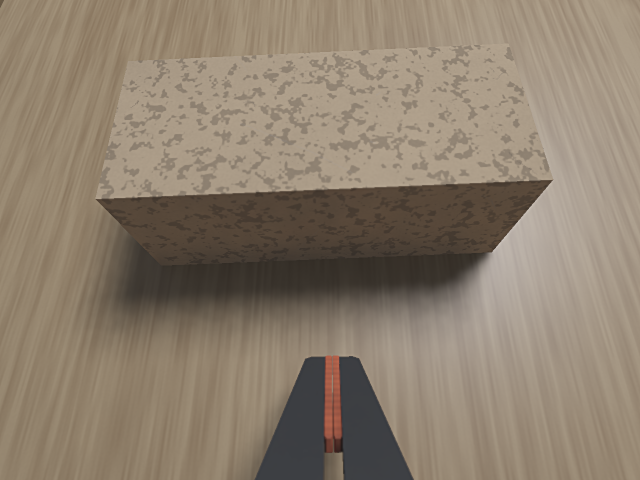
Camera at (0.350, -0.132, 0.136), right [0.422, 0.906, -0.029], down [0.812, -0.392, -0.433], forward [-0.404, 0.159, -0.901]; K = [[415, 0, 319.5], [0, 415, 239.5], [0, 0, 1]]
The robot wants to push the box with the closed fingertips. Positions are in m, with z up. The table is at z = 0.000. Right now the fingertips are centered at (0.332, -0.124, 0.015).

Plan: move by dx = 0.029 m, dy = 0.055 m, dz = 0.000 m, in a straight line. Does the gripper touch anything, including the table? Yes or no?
No

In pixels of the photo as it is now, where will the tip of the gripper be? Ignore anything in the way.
(557, 372)
